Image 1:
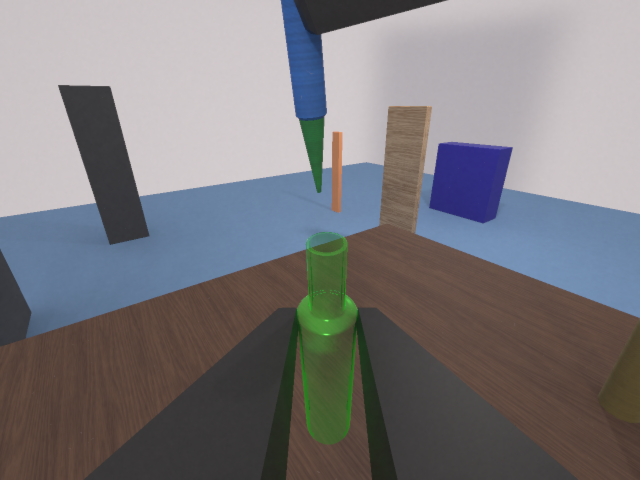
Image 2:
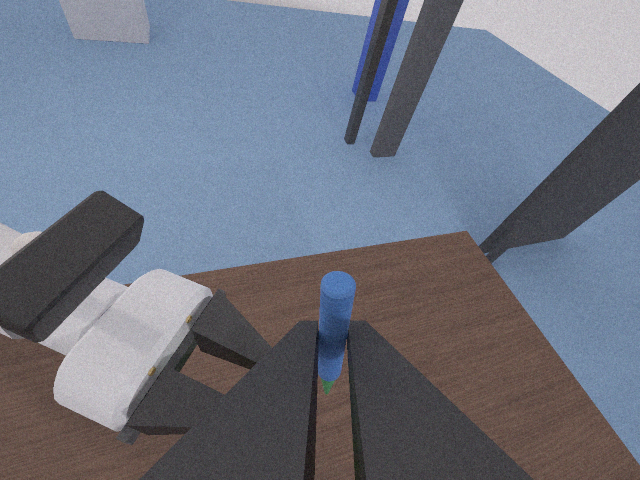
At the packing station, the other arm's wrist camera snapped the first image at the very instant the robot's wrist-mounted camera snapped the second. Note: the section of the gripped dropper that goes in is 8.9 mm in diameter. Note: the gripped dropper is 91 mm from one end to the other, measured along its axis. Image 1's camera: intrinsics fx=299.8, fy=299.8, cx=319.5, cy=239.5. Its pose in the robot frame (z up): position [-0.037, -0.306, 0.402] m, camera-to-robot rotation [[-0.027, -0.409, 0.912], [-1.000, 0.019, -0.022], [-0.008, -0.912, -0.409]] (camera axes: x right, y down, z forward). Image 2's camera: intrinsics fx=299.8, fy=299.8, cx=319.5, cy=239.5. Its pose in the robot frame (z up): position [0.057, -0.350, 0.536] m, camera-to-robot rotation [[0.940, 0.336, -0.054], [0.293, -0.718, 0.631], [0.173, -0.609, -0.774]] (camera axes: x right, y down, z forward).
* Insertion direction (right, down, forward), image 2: [-0.02, 0.67, 0.74]
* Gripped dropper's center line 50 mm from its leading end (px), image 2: (331, 346)
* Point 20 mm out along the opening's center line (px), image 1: (326, 186)
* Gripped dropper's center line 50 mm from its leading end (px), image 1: (303, 40)
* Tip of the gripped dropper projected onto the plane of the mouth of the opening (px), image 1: (319, 205)
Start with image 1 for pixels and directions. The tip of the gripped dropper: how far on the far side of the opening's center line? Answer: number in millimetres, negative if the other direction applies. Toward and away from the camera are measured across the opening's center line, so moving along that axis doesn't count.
26.9
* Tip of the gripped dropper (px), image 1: (319, 191)
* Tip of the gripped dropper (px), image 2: (326, 392)
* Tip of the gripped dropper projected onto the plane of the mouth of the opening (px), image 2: (326, 396)
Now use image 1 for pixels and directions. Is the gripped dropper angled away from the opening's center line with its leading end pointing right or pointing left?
Right
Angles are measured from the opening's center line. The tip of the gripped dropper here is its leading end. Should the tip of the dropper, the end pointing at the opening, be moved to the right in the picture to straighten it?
No
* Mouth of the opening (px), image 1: (326, 242)
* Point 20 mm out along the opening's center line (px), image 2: (273, 370)
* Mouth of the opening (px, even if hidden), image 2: (277, 382)
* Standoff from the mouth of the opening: 5.8 mm
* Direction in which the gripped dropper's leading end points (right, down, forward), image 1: [0.09, 0.82, 0.57]
